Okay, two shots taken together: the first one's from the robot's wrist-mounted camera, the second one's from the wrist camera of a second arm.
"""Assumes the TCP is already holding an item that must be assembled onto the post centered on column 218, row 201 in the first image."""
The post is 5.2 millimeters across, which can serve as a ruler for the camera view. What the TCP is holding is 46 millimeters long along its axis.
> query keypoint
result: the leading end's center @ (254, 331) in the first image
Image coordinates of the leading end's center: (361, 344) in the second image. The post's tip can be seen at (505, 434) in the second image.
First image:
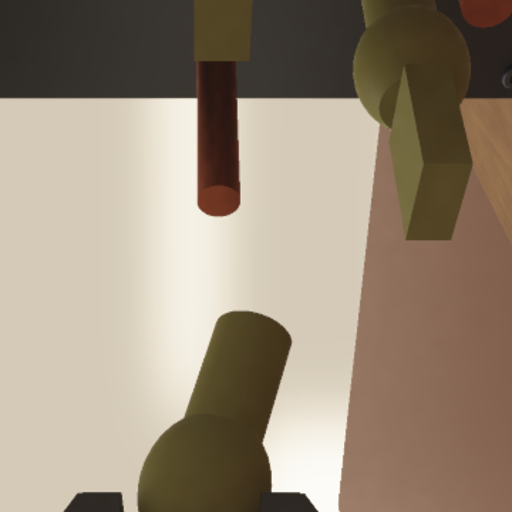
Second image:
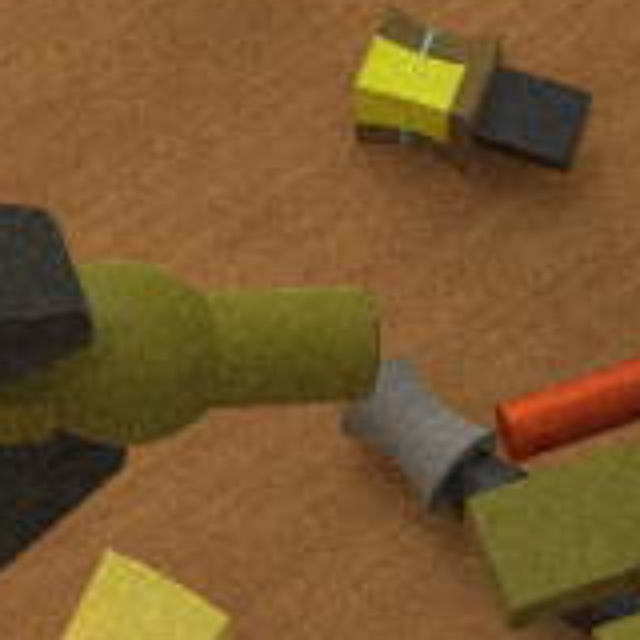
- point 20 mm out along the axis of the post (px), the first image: (220, 337)
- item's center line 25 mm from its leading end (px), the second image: (85, 356)
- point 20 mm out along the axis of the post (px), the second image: (285, 509)
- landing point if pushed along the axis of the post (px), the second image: (441, 317)
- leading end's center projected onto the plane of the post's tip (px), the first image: (252, 284)
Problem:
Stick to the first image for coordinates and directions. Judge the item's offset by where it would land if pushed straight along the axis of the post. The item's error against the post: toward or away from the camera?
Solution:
Away
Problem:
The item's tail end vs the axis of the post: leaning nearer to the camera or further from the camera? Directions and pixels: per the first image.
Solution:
further
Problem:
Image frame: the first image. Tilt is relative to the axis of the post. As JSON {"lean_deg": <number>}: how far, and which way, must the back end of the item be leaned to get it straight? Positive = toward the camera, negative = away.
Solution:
{"lean_deg": 6}
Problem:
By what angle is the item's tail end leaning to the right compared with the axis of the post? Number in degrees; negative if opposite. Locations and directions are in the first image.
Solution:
-17
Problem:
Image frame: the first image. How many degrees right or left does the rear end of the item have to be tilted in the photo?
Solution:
17° right.
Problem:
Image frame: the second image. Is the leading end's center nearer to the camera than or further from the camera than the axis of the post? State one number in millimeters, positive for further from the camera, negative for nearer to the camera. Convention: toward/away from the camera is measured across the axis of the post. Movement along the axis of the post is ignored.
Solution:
11
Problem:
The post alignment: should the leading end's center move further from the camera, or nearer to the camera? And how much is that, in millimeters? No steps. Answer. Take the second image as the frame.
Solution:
nearer, 11 mm
